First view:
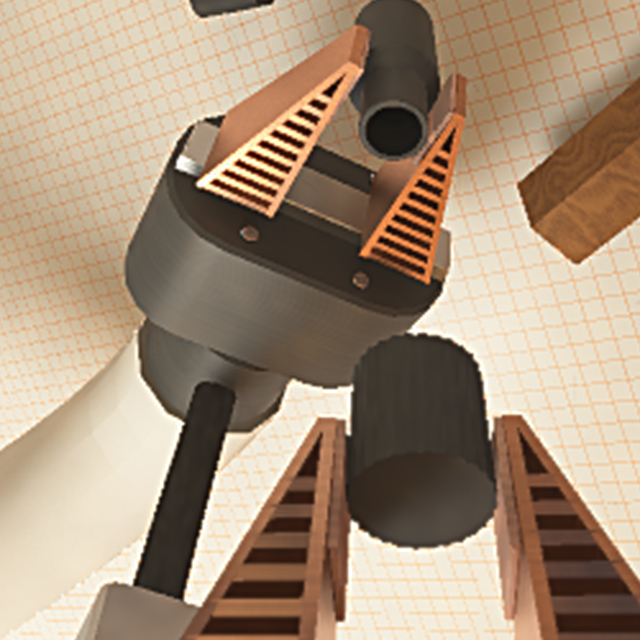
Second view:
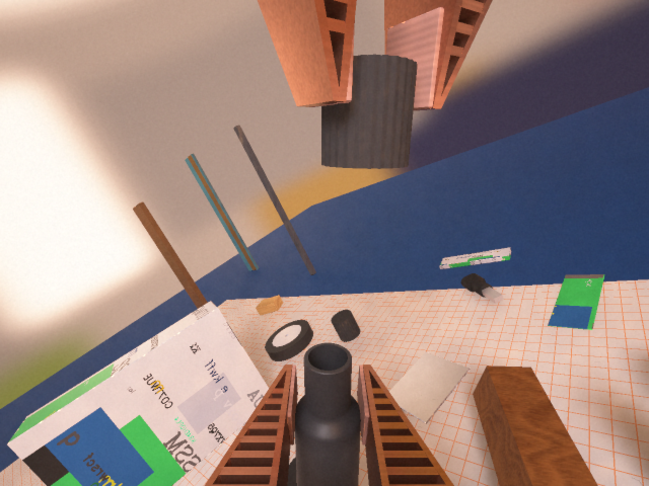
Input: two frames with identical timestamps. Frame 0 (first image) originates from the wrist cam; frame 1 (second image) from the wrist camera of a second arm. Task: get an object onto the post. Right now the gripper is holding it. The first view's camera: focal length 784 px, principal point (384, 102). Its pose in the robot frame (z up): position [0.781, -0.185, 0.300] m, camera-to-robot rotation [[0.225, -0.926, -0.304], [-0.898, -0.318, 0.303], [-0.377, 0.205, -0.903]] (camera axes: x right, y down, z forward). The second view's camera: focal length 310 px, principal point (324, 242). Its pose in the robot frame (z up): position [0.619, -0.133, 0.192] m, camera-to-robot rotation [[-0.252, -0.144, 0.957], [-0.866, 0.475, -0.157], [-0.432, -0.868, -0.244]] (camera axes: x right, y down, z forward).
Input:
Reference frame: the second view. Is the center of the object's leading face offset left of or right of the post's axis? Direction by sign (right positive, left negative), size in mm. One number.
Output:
9.8
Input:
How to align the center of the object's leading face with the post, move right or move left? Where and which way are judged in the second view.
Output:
Left
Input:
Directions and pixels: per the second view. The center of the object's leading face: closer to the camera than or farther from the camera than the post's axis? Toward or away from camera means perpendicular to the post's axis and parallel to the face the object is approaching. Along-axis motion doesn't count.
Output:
Closer
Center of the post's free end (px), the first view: (393, 131)
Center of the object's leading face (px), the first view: (417, 380)
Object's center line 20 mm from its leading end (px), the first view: (420, 484)
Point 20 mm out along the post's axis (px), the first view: (393, 176)
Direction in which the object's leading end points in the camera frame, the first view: [0.01, -0.47, 0.88]
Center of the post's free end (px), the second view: (327, 356)
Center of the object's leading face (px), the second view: (364, 165)
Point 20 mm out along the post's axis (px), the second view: (328, 306)
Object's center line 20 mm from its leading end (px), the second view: (367, 80)
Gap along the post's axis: 66.6 mm
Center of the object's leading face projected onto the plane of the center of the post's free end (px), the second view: (356, 374)
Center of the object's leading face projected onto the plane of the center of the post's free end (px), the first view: (410, 173)
